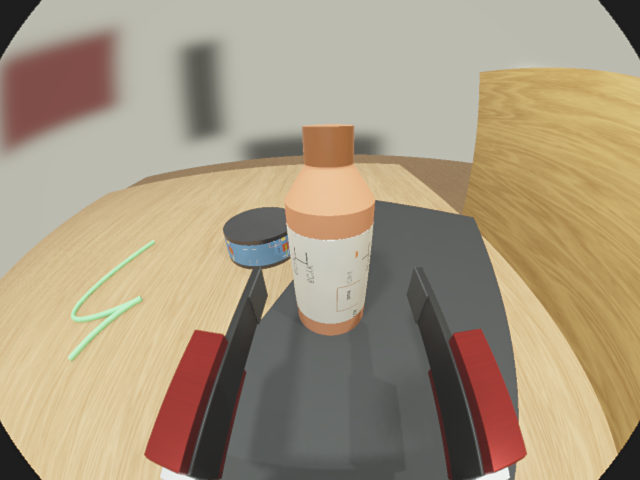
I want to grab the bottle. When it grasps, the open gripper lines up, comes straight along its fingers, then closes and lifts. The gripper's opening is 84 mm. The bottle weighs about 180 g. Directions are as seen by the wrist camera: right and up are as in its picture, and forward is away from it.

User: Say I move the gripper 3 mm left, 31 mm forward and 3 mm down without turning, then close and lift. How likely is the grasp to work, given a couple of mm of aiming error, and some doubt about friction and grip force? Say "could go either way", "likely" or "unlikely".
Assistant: likely

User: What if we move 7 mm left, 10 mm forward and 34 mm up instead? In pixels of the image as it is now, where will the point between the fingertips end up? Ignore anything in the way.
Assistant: [325, 223]

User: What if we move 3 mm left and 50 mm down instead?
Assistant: [331, 361]

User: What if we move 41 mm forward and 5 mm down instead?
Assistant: [333, 279]

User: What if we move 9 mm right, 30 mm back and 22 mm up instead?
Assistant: [364, 244]

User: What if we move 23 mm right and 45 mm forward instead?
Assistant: [363, 271]

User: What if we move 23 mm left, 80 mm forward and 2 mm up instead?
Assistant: [306, 264]

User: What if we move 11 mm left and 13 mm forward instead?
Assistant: [318, 279]

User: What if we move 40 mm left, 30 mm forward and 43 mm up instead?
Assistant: [276, 212]
